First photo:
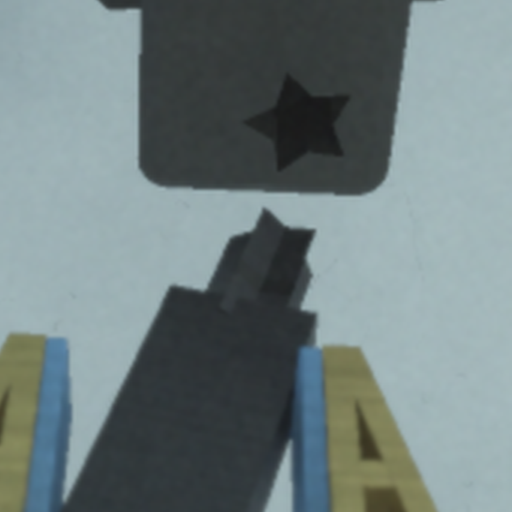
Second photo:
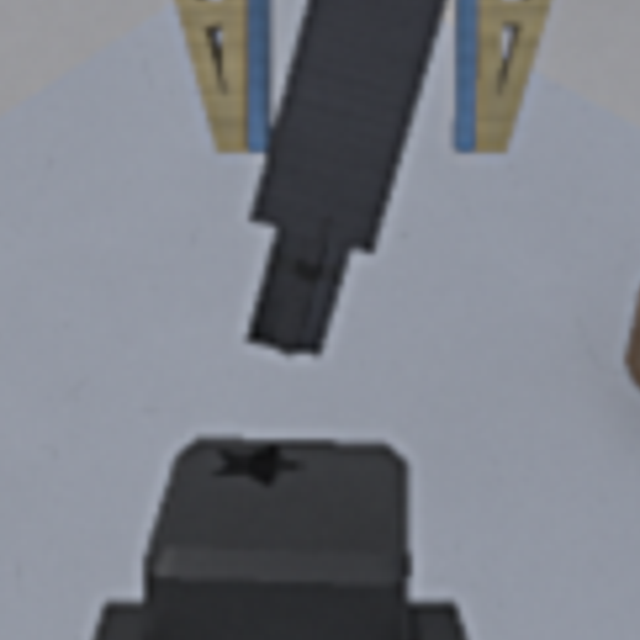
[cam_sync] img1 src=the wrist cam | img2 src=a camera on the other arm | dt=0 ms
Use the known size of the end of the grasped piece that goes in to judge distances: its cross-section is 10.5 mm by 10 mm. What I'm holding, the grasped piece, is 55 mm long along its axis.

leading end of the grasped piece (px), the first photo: (277,244)
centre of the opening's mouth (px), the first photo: (300,124)
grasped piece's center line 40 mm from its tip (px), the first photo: (172,498)
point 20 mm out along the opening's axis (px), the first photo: (306,211)
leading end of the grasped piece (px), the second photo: (279,345)
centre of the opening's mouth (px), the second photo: (256,464)
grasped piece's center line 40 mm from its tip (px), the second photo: (367,33)
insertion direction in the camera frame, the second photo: [0.00, 0.92, 0.40]
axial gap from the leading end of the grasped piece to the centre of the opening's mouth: 12.7 mm
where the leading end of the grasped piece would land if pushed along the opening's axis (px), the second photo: (279,436)
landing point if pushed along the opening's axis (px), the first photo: (275,189)
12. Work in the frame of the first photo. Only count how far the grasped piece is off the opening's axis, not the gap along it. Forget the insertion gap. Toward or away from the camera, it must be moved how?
Toward the camera
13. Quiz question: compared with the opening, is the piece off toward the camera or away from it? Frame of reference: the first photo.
Away from it
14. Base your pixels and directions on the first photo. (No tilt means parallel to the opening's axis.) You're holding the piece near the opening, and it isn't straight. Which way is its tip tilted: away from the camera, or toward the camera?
toward
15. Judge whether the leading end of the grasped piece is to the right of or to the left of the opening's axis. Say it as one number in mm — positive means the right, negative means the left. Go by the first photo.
-3.3
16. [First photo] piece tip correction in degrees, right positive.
-15
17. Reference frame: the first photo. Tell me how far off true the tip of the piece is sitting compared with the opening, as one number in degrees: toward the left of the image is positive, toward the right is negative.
-15°
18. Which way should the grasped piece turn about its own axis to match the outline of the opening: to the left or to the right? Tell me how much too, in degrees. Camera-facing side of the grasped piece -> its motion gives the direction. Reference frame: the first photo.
right, 1 deg
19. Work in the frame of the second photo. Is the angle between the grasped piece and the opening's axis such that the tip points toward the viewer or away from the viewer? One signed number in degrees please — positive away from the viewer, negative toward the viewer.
-6
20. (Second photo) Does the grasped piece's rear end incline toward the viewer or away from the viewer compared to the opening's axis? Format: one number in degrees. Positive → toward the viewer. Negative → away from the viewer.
-6
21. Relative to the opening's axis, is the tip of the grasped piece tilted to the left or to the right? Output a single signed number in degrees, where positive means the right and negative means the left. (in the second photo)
-15
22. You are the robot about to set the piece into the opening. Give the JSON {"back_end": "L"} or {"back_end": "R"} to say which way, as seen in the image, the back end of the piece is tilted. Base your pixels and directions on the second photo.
{"back_end": "R"}
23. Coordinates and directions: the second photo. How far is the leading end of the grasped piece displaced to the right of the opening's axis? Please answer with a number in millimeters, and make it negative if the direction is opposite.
+2.9
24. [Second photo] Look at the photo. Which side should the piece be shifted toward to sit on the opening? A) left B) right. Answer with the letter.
A
